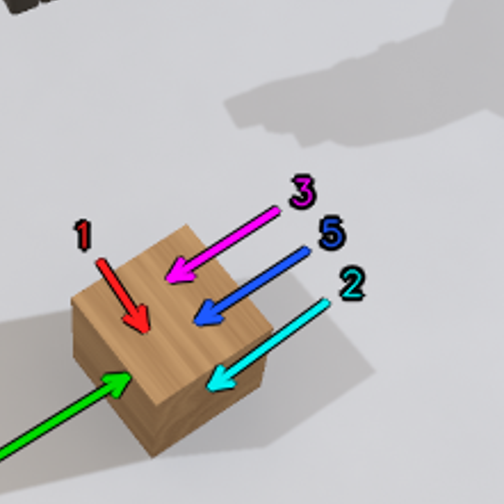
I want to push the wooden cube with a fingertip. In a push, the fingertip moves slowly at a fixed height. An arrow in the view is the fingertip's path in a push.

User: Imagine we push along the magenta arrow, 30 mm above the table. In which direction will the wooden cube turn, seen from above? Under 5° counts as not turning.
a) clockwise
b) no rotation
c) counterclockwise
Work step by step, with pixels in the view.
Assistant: The push goes from [276, 210] to [171, 278].
In the view, it goes mostly left.
The center of mass is at [169, 343]. Projected to the push's height, it's at [170, 333].
The push's line passes above the center of mass.
Pushing left, above the center of mass, turns it counterclockwise.
Answer: c
